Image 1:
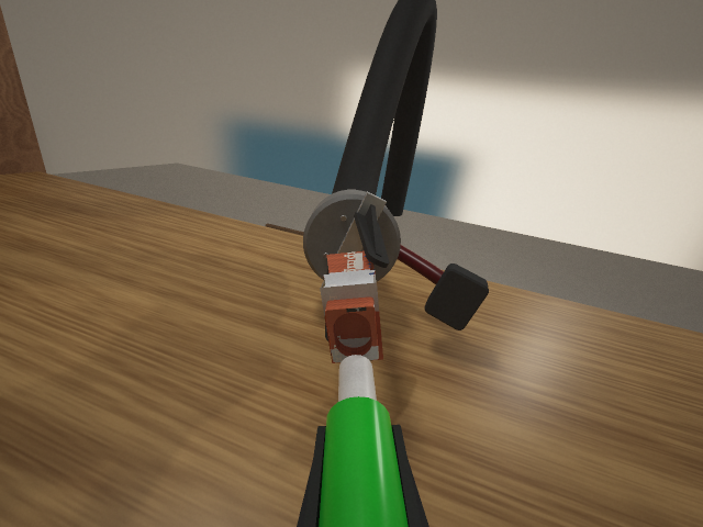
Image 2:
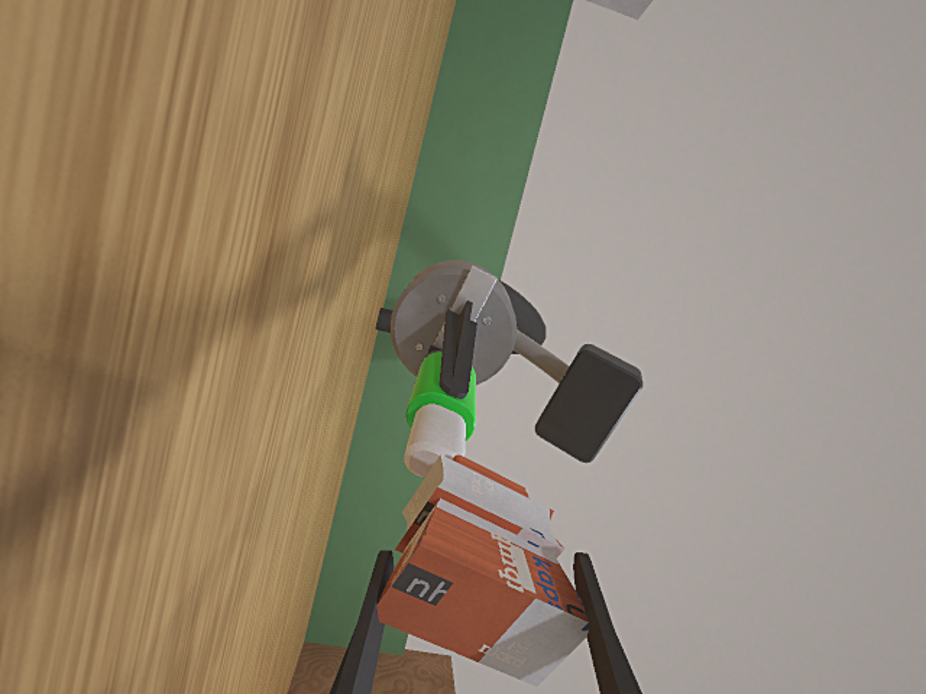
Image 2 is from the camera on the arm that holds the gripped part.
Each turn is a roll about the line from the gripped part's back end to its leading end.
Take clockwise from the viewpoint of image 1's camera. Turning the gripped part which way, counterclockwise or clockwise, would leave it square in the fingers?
Clockwise
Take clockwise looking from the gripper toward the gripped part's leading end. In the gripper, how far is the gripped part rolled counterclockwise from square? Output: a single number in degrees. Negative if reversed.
-32
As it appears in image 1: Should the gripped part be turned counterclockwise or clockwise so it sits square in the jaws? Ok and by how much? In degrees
32° clockwise
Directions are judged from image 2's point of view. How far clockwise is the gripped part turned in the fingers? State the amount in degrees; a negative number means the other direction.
32
